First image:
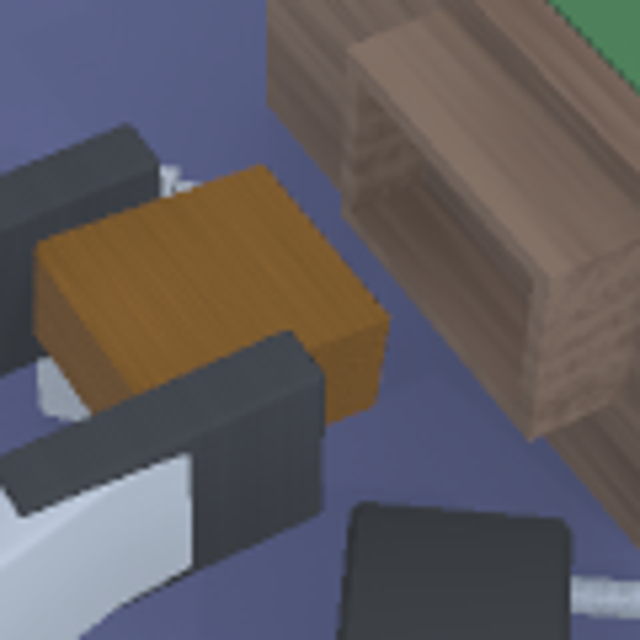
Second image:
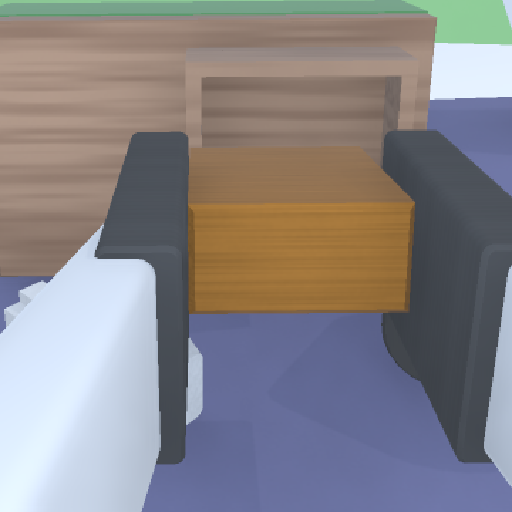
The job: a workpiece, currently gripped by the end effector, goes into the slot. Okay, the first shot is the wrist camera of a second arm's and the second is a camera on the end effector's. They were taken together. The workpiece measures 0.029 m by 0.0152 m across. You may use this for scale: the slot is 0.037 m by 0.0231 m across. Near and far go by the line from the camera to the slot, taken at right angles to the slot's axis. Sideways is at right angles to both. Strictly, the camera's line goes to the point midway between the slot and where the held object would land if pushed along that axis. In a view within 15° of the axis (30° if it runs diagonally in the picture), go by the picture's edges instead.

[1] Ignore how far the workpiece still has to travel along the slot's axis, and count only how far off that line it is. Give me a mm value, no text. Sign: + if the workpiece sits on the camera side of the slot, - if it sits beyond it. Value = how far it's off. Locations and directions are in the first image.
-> -8.1

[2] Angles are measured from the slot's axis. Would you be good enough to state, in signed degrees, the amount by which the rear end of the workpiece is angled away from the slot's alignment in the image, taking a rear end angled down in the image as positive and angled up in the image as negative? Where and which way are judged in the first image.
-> -3°

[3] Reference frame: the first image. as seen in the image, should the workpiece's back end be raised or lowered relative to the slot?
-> it should be lowered.

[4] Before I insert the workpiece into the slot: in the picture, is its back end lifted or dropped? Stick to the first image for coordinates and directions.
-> Lifted

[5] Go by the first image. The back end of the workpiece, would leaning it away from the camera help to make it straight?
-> Yes
